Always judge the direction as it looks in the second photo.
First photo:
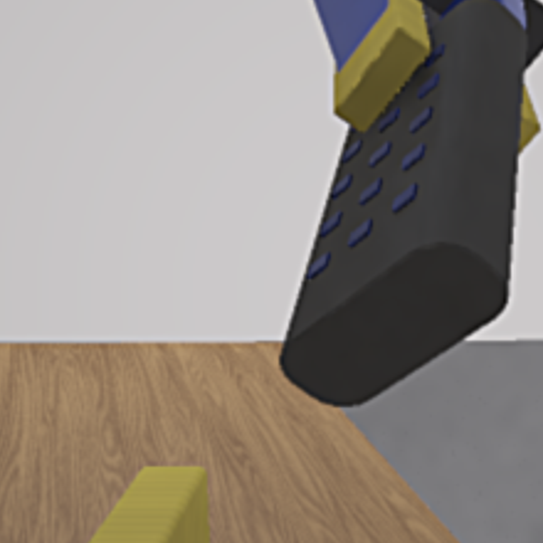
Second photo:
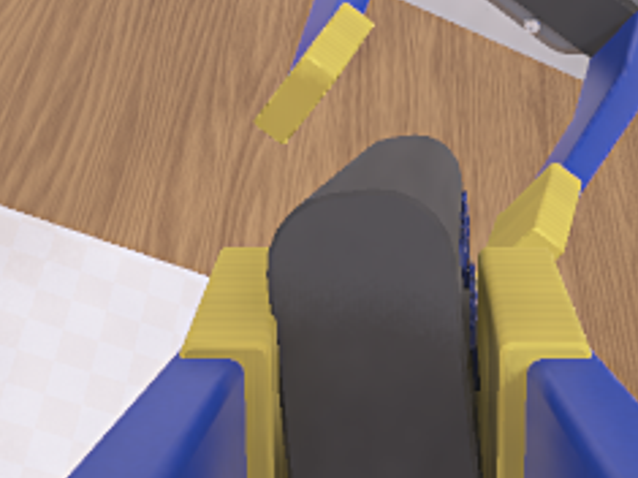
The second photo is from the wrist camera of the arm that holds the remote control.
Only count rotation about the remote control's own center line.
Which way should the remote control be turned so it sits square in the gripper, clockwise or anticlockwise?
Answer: Clockwise
